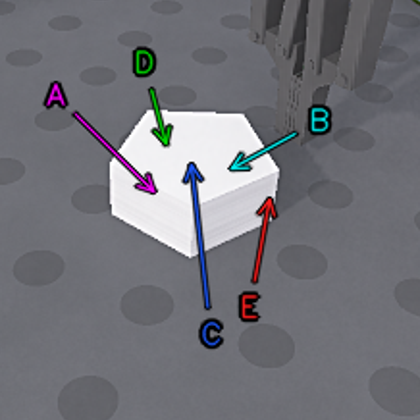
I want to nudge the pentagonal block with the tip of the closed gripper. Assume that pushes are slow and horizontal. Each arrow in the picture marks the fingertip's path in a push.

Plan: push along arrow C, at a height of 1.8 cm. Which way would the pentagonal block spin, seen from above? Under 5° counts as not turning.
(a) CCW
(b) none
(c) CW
c
